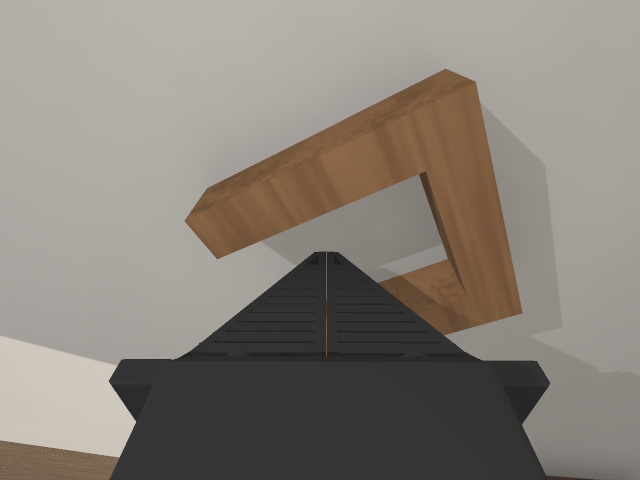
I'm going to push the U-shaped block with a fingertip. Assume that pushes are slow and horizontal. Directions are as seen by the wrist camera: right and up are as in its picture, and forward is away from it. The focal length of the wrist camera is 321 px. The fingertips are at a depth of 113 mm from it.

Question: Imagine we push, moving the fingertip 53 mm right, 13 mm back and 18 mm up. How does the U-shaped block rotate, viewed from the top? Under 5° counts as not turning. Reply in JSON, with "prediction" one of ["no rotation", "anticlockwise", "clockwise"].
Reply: {"prediction": "no rotation"}
